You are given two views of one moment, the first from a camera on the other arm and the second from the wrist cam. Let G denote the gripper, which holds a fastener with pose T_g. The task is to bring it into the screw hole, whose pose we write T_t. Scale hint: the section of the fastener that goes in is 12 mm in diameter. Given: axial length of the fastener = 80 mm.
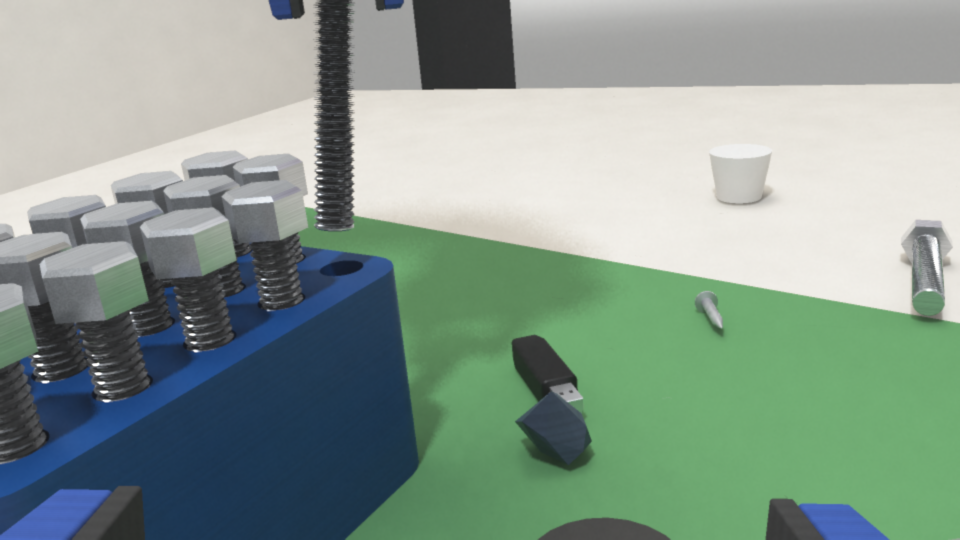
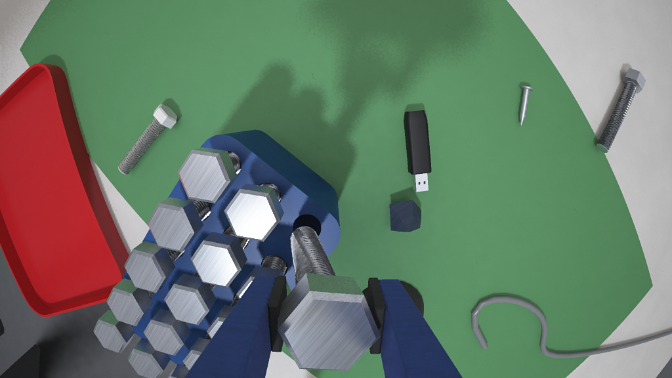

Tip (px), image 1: (334, 227)
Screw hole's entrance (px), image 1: (341, 268)
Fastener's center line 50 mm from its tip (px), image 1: (334, 53)
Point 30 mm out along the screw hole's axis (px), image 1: (326, 171)
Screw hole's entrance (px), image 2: (307, 227)
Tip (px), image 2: (304, 239)
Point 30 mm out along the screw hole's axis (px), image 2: (301, 252)
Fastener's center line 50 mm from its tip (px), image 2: (316, 283)
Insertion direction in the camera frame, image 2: [-0.01, -0.20, 0.98]
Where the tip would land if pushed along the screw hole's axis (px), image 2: (306, 229)
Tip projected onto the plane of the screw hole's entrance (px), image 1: (340, 269)
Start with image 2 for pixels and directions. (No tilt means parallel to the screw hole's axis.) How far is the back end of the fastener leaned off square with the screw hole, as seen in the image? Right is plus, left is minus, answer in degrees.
7°
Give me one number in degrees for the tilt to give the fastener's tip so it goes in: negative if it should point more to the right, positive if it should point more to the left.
-7°
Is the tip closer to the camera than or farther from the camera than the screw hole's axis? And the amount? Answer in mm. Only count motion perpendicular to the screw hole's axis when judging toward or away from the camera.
Farther, 0.8 mm
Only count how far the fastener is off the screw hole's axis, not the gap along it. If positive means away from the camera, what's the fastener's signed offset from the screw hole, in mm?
+0.8 mm
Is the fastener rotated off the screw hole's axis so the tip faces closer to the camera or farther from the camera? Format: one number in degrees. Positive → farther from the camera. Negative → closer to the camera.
7
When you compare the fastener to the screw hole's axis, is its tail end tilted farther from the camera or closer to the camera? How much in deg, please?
Closer, 7°
